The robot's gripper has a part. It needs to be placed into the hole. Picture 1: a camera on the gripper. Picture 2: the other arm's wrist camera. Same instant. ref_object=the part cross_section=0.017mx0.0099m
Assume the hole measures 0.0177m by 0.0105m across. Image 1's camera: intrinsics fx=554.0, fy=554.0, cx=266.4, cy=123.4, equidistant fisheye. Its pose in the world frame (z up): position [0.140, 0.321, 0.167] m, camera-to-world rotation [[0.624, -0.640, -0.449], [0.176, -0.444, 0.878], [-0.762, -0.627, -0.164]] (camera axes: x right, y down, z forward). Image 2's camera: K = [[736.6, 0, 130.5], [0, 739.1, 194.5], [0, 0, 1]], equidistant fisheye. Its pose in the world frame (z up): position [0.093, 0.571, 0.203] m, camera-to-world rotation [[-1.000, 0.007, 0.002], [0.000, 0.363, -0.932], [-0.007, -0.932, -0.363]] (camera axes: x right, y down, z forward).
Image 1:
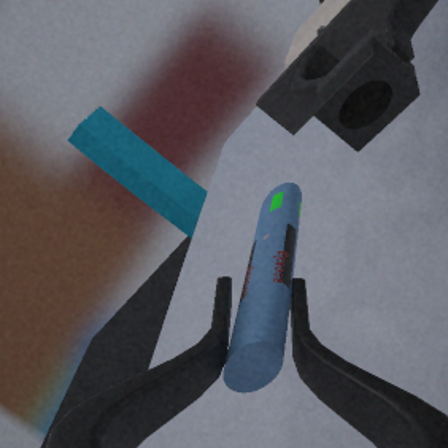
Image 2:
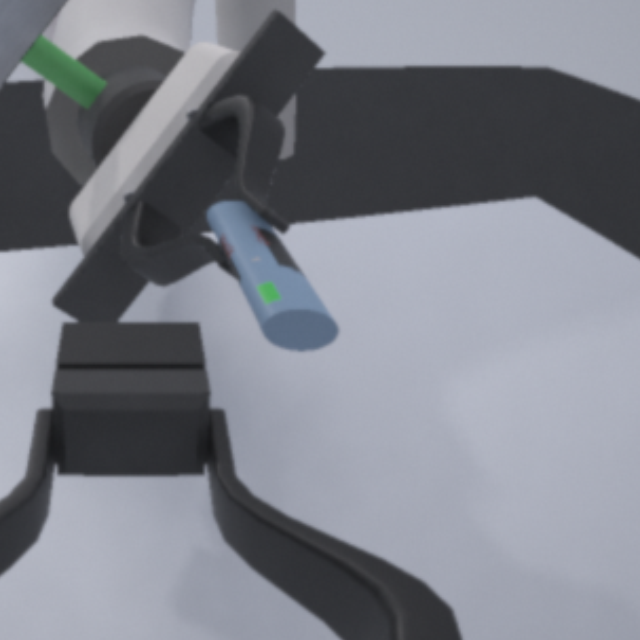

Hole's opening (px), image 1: (365,105)
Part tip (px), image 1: (280,206)
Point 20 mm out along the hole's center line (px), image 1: (364,140)
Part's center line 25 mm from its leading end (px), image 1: (271,260)
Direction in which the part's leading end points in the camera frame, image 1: [0.11, -0.39, 0.91]
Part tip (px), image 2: (301,330)
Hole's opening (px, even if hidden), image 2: (130,361)
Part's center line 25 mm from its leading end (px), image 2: (269,275)
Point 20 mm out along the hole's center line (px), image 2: (130,308)
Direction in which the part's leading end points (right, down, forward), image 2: [0.09, 0.35, -0.93]
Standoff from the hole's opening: 12 mm
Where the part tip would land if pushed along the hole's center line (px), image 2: (313,361)
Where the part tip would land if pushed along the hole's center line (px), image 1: (286,184)
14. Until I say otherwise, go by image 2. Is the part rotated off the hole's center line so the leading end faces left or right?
Right
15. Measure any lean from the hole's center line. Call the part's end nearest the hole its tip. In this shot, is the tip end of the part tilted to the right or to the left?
It's tilted to the right.
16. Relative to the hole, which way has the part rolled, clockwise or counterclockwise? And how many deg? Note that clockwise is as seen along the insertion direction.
12 deg counterclockwise
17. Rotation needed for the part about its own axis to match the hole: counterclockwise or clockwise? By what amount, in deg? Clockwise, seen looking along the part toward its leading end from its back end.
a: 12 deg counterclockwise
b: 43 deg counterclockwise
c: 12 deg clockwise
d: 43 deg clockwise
c
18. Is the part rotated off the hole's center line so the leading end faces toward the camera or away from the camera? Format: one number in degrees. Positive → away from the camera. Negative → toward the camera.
1
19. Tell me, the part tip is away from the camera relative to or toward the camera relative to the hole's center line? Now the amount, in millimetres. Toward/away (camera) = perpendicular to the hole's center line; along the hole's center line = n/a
8 mm away
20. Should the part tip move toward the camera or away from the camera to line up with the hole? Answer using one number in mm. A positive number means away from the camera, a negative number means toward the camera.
-8
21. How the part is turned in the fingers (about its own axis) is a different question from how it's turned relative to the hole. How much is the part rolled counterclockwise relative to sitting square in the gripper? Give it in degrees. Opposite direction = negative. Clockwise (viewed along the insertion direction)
-26
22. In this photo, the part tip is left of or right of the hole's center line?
Right
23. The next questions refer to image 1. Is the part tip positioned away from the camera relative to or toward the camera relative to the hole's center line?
Away
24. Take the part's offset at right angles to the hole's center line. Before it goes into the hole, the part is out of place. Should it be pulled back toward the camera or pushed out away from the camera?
Pulled back
